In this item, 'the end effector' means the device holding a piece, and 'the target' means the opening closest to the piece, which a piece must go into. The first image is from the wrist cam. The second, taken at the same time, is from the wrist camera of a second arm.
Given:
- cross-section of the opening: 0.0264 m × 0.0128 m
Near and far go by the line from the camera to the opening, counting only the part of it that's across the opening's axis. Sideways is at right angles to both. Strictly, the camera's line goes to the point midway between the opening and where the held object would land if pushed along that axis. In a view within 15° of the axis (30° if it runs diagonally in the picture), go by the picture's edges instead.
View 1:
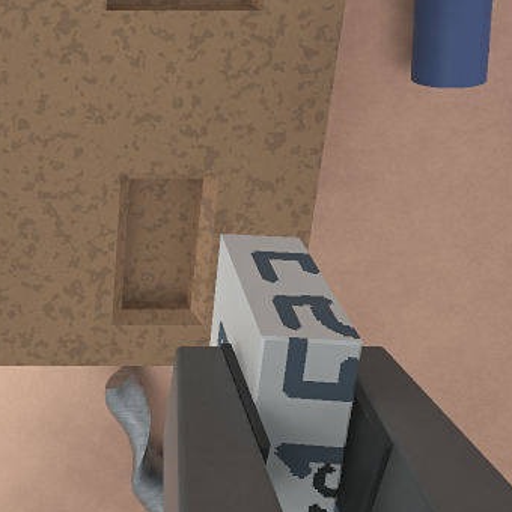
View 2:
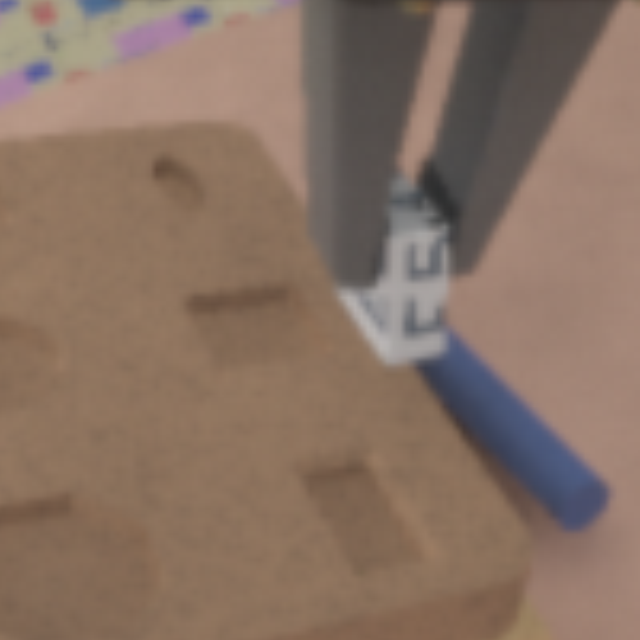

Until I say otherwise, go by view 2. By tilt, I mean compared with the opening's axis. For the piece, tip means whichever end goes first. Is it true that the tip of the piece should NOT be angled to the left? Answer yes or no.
no
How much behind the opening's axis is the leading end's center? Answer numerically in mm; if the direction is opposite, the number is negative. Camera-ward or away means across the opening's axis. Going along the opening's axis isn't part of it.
+9.4
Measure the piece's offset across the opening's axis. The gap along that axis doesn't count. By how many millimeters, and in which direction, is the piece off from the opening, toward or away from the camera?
9.4 mm away from the camera
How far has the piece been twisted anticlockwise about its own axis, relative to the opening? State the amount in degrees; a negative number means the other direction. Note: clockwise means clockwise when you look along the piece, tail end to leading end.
0
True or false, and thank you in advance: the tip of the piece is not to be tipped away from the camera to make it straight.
True
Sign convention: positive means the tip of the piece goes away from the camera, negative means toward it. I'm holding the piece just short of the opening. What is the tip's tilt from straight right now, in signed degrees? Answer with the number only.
2
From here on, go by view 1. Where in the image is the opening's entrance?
(163, 251)
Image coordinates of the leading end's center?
(250, 314)
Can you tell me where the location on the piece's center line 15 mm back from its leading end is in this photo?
(276, 383)
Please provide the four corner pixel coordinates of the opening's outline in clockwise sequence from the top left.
(132, 183), (206, 183), (193, 315), (123, 315)
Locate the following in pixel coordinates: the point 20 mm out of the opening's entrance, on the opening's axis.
(191, 314)
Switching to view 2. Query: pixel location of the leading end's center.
(387, 320)
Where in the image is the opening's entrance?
(364, 507)
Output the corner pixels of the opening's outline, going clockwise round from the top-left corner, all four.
(302, 465), (367, 453), (428, 550), (360, 565)
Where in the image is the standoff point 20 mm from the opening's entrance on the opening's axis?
(377, 418)
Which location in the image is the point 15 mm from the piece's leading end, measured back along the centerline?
(388, 245)
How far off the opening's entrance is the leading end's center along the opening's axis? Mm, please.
33.2 mm
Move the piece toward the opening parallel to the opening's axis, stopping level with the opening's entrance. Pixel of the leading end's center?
(364, 471)
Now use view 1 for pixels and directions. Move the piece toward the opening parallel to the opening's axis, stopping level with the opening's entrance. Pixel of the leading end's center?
(189, 207)
